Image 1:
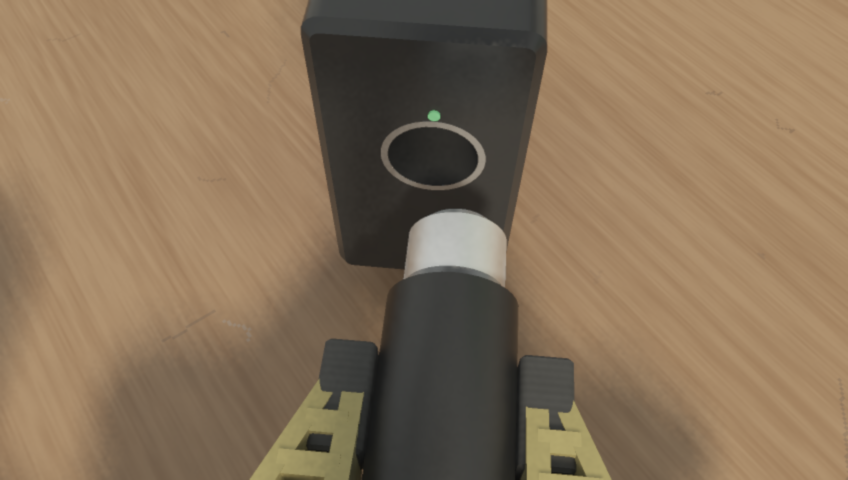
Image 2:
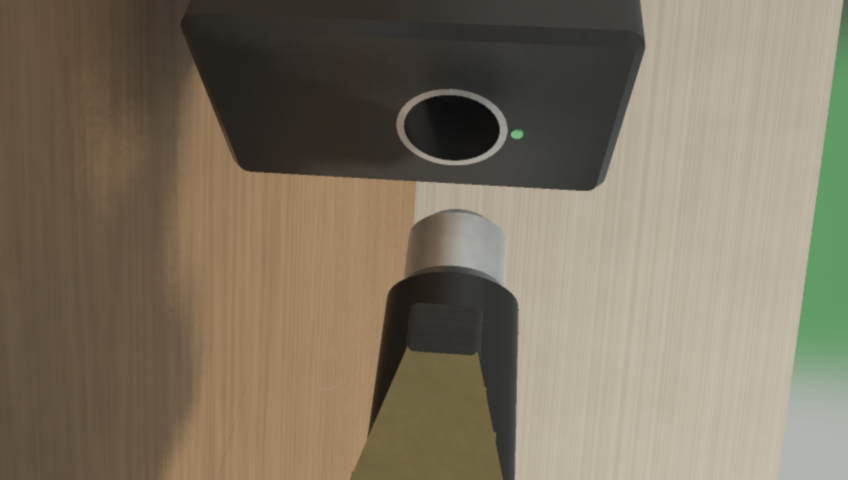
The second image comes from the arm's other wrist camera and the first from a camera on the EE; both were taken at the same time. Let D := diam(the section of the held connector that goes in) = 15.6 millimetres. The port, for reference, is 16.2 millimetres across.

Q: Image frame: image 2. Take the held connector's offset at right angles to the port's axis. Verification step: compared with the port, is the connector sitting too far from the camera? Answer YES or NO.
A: YES

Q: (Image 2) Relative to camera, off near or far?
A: Far

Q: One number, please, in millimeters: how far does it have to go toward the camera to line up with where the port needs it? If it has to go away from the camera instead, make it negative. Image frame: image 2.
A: +5.4 mm

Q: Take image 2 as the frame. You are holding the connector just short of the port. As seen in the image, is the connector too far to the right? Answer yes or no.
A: Yes
